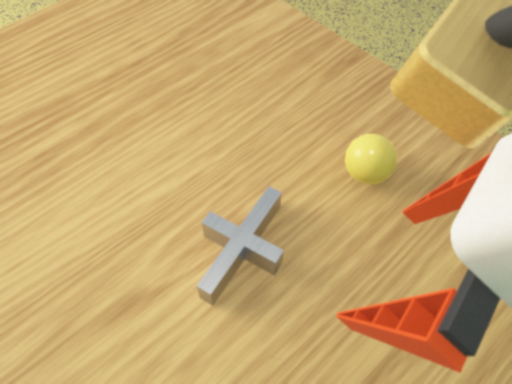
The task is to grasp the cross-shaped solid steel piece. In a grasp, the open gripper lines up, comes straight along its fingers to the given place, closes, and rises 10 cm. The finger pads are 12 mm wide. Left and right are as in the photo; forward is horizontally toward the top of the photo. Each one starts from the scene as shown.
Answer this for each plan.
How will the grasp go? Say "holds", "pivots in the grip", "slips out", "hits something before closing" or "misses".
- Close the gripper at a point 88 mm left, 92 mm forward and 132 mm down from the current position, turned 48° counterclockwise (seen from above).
slips out
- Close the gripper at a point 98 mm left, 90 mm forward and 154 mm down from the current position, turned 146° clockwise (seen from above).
hits something before closing
